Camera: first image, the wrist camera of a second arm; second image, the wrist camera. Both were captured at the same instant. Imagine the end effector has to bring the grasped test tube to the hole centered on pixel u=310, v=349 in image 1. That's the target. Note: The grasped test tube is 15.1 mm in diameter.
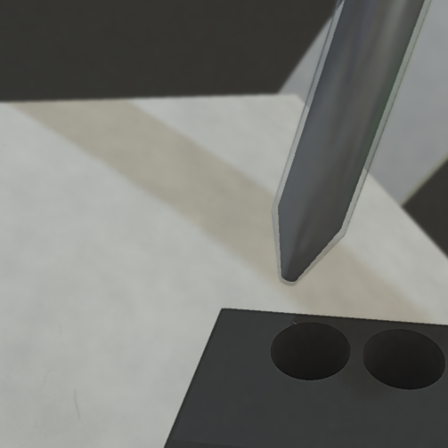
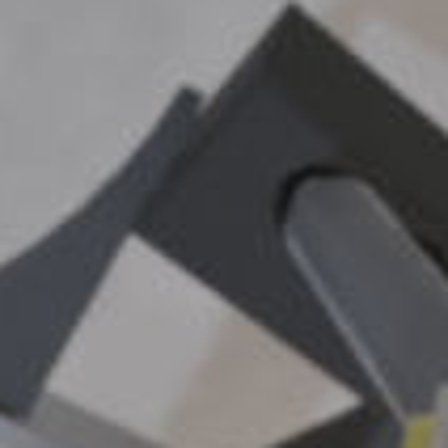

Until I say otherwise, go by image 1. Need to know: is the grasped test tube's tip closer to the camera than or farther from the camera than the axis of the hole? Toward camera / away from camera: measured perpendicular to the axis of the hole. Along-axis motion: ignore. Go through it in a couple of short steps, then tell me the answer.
Image 1: tip at (287, 280), hole at (310, 349)
Image 2: tip at (310, 191), hole at (320, 210)
Let g be the gap along the axis, d the offset away from image 1's camera, and s the offset to the right in image 1
s ≈ -4.1 mm
In image 1 it looks 13.1 mm out along the axis: 0.72 g + 0.69 d + 0.02 s = 13.1
In image 2 it looks -2.4 mm out along the axis: 0.37 g - 0.89 d + 0.26 s = -2.4
Solving: g = 12.1 mm, d = 6.5 mm
Answer: Farther

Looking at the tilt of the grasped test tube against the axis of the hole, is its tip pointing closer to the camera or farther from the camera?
Closer

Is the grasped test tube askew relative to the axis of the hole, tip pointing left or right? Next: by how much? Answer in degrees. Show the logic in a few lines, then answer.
Tip at (287, 280)
50 mm back along its center line: (373, 33)
If it were straight, that would be at (276, 24)
The difference has a component of 99.2 px right
At about 6.05 px/mm, that's 99.2 / 6.05 = 16.4 mm
Its tail end leans asin(16.4 / 50) = 19° that way, so its tip points left
Answer: Left, 19 degrees

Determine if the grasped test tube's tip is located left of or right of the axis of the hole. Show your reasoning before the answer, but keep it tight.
Tip at (287, 280), hole at (310, 349)
Gap along the axis ≈ 12.0 mm
Pushed straight in, it lands at (289, 327)
Its miss has a component of 20.0 px left
Scale that way ≈ 4.91 px/mm
Offset = 20.0 / 4.91 = 4.1 mm
Answer: Left
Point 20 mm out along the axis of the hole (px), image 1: (308, 266)
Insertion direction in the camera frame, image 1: [0.03, 0.89, 0.45]
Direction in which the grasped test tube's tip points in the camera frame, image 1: [-0.30, 0.91, 0.29]
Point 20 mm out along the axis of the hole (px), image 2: (309, 258)
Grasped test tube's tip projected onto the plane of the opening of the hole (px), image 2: (317, 166)
